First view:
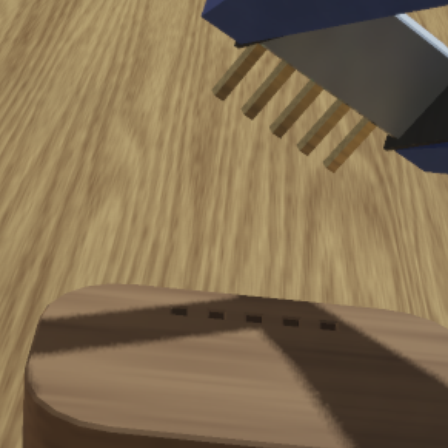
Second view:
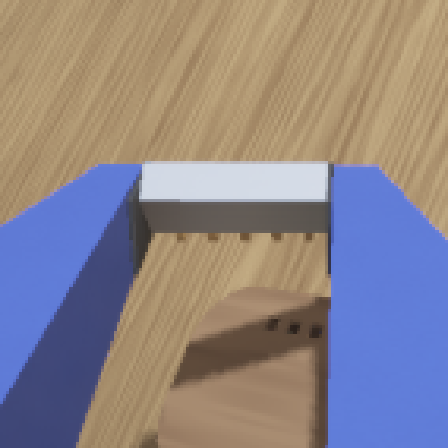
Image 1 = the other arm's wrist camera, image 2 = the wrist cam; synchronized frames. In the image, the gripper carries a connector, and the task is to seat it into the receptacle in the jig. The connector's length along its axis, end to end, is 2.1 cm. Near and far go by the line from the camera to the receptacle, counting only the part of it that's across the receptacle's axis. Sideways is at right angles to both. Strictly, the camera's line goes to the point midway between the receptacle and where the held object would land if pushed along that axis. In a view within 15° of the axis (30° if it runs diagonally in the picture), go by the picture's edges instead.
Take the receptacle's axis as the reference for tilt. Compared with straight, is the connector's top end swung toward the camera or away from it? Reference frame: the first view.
The top end is swung away from the camera.
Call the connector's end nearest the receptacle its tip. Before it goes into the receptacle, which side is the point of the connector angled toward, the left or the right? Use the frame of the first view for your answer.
It's angled toward the left.
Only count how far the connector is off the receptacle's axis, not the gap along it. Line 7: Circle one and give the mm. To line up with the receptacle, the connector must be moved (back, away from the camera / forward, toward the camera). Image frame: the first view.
Forward, toward the camera, 5.8 mm
